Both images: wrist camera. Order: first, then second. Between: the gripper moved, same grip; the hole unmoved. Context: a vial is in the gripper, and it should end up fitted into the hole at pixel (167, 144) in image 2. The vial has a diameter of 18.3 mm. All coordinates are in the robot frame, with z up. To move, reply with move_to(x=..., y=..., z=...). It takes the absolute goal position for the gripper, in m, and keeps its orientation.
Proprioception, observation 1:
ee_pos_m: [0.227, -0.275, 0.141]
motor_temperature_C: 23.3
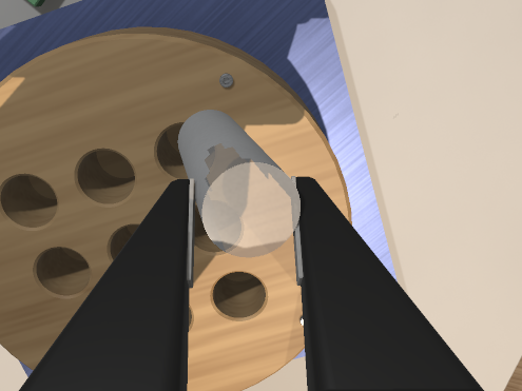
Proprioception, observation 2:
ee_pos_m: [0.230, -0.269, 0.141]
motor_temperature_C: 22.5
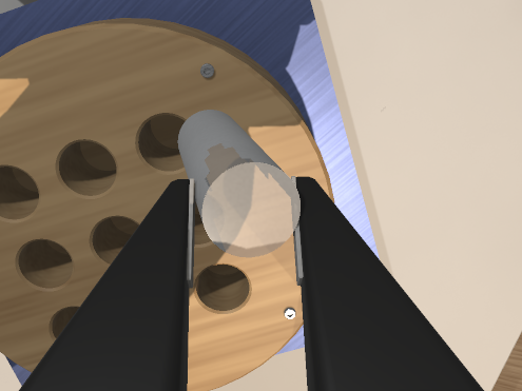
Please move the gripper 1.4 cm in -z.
move_to(x=0.230, y=-0.269, z=0.127)
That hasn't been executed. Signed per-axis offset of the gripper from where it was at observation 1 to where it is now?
[0.003, 0.006, 0.000]
